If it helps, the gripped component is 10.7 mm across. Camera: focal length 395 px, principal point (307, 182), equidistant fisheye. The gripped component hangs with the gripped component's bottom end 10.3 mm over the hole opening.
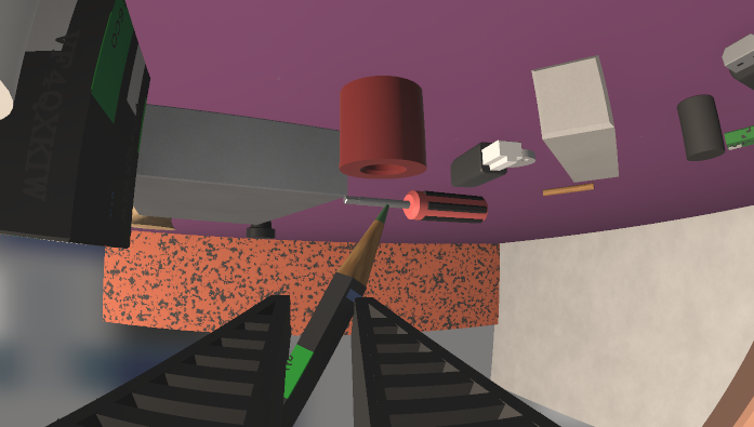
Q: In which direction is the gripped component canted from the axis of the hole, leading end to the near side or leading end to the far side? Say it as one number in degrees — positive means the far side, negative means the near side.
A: 21
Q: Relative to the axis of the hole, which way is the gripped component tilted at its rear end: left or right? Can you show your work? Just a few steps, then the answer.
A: Leading end at (387, 205)
50 mm back along its center line: (307, 362)
If it were straight, that would be at (383, 374)
The difference has a component of 71.0 px left
At about 3.66 px/mm, that's 71.0 / 3.66 = 19.4 mm
Its rear end leans asin(19.4 / 50) = 23° that way, so its leading end points right
Final answer: left
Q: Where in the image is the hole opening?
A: (383, 170)
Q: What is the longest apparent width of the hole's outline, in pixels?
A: 39
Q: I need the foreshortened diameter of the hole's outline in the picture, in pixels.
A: 9
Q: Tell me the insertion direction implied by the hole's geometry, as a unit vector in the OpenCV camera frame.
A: [0.03, -0.98, 0.20]
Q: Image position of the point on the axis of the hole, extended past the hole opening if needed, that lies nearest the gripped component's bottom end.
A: (383, 204)
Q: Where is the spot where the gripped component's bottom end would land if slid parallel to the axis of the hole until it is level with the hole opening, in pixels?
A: (387, 170)
